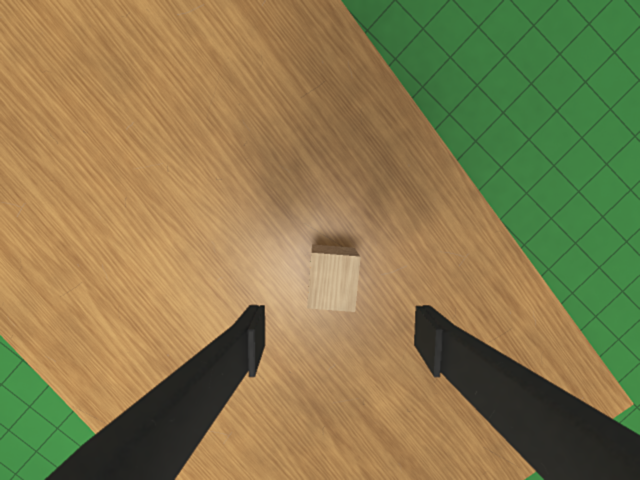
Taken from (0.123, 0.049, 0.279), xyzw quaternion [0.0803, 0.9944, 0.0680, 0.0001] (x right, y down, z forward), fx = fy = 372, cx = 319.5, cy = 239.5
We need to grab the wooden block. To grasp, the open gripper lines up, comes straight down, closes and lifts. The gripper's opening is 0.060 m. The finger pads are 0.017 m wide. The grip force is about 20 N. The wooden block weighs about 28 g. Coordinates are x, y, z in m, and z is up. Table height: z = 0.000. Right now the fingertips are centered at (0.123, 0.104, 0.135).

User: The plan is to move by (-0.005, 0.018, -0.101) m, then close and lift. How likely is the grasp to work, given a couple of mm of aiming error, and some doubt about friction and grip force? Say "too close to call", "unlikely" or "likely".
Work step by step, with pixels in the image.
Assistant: Open fingertips: (297, 294) and (386, 295)
Their height above the table: 0.034 m
Way in: clear.
The fingers overlap it by 0.003 m from their tips.
Width at the pads: 0.032 m
Once gripped, the pads press on it head-on.
Weight: about 28 g
Center of mass: (332, 276), 0.010 m horizontally from the middle of where it's gripped
The pads can hold that.
Answer: likely
